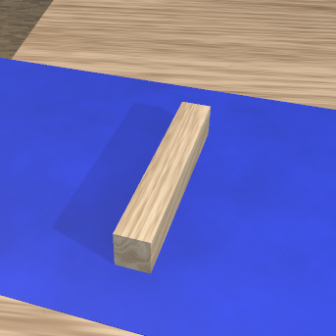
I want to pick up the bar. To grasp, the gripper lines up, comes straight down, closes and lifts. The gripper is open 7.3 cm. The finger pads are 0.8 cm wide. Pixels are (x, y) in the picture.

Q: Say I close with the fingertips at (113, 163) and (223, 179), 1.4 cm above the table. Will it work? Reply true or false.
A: true
